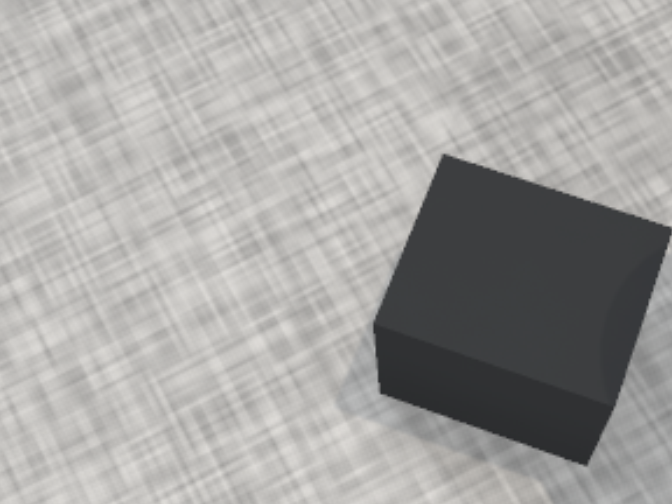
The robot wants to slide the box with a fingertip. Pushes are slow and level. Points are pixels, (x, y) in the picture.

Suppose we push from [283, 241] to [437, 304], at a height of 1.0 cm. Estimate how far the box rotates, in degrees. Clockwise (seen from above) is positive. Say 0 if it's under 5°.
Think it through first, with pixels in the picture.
In the picture, it goes mostly right.
The center of mass is at [517, 315]. Projected to the push's height, it's at [512, 339].
The push's line passes through the center of mass.
Pushing right, through the center of mass, slides it with almost no turn.
Answer: 0
